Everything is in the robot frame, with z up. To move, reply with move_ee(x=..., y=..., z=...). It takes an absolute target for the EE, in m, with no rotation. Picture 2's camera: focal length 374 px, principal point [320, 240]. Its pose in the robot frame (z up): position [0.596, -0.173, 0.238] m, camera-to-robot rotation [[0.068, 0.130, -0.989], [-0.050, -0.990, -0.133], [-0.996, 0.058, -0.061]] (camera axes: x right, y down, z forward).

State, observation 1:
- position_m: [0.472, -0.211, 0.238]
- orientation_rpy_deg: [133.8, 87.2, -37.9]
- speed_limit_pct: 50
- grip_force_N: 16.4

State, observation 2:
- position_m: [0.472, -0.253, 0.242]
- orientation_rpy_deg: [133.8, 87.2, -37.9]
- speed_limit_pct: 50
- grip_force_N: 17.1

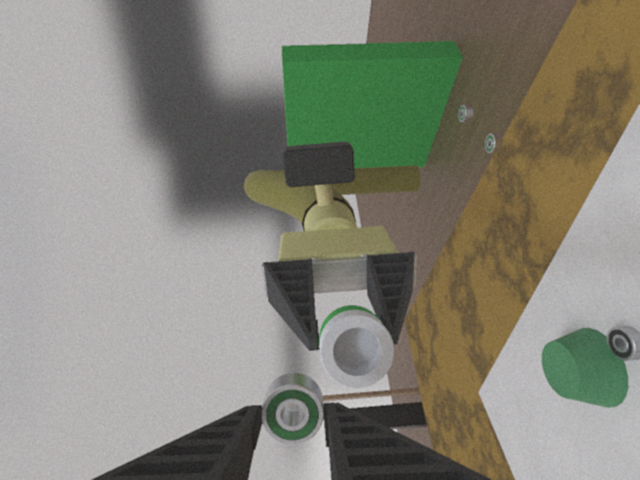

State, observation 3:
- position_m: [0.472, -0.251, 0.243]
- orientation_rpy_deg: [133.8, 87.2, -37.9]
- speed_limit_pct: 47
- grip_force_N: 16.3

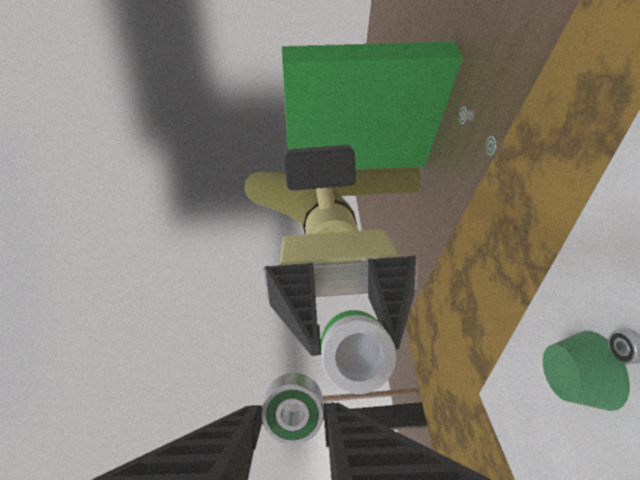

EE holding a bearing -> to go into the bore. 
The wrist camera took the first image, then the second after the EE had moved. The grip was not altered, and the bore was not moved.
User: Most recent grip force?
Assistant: 16.3 N

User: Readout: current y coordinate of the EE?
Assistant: -0.251

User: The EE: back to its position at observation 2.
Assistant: move_ee(x=0.472, y=-0.253, z=0.242)
